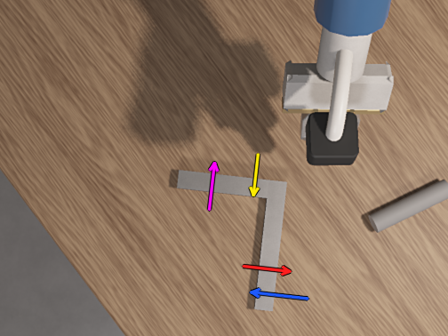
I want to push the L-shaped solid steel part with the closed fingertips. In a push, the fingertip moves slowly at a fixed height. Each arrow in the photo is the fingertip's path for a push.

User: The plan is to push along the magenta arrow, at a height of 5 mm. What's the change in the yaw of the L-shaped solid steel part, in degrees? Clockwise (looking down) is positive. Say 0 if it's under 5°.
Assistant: 23
